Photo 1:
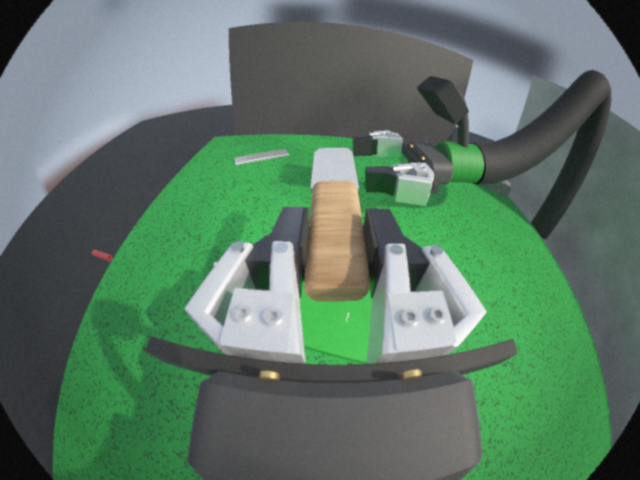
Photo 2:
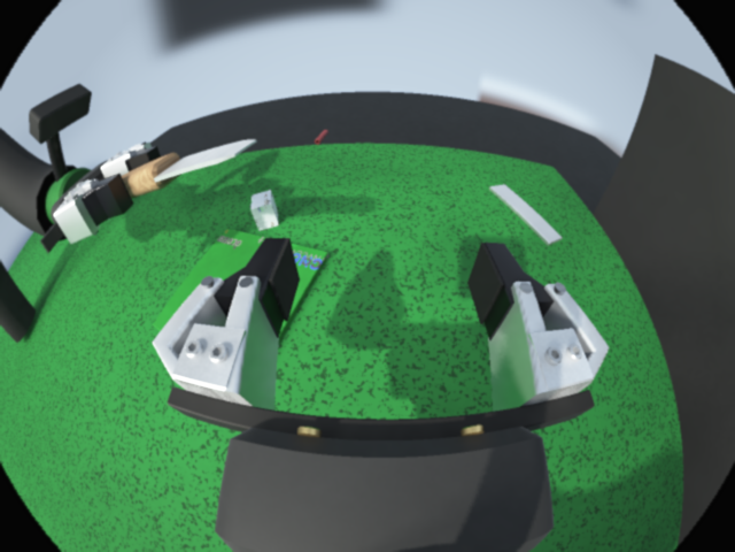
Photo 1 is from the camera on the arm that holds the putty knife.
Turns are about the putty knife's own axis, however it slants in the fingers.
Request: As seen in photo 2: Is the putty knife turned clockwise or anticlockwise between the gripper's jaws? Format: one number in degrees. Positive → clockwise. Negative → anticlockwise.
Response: +3

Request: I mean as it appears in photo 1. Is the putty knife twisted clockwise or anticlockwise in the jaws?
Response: anticlockwise
